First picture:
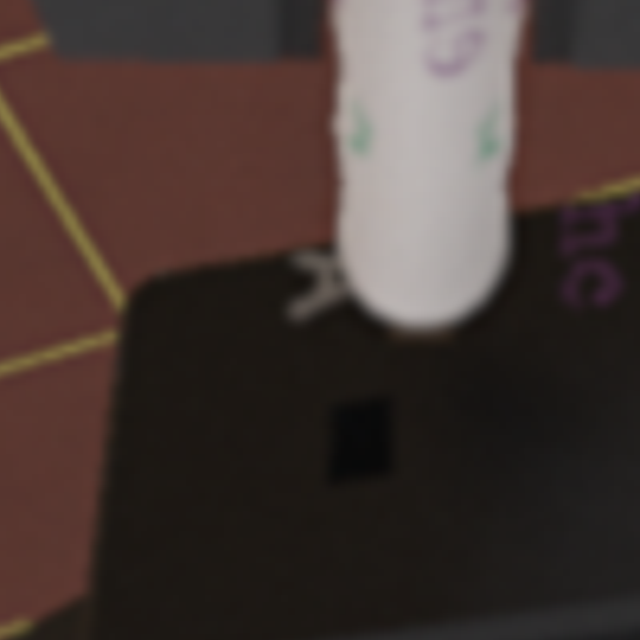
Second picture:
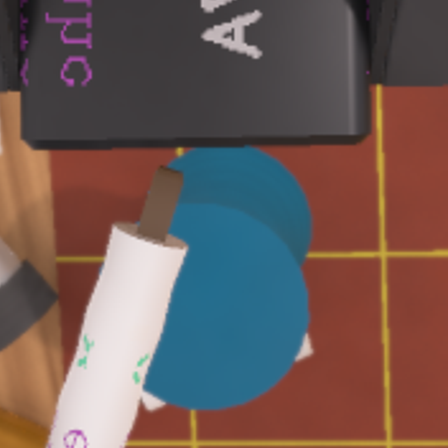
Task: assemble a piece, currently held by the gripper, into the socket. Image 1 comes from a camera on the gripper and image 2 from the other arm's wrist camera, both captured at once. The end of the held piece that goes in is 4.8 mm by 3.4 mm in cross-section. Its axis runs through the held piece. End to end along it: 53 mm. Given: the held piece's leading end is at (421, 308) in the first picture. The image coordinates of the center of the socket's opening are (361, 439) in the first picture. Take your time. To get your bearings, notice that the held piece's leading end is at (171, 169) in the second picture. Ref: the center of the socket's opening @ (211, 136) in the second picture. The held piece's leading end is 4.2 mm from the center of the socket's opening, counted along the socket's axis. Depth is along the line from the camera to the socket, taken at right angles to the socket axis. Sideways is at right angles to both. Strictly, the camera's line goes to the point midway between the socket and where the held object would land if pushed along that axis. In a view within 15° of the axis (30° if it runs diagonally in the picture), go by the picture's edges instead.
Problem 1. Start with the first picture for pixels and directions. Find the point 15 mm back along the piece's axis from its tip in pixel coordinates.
(424, 151)

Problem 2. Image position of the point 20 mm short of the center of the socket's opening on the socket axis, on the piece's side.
(234, 235)

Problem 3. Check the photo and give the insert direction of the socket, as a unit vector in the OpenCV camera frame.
[0.24, 0.66, 0.71]

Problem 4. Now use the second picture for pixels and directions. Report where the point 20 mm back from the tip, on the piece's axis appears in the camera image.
(118, 340)

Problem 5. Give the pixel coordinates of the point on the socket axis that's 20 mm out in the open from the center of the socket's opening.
(214, 319)

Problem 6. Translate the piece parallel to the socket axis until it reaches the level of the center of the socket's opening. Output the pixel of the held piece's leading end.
(170, 133)

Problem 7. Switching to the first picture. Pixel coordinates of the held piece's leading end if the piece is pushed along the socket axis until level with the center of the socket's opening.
(443, 348)

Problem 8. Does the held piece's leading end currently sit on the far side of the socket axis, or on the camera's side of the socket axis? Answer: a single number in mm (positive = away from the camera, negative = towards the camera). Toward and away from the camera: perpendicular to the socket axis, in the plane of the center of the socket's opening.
2.4

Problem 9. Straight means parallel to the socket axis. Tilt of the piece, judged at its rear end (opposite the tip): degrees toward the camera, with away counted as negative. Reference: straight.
11°

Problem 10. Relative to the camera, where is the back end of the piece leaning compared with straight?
Toward the camera

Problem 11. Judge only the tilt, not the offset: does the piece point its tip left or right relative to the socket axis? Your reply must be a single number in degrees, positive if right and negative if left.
-15

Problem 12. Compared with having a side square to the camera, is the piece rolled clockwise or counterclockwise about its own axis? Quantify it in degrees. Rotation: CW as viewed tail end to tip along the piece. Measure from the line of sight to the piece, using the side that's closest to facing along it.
0°

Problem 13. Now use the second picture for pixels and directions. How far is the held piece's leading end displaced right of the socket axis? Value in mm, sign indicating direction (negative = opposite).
-4.6

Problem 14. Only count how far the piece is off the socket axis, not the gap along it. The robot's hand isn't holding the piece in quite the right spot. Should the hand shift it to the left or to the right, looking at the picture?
It should shift it to the right.
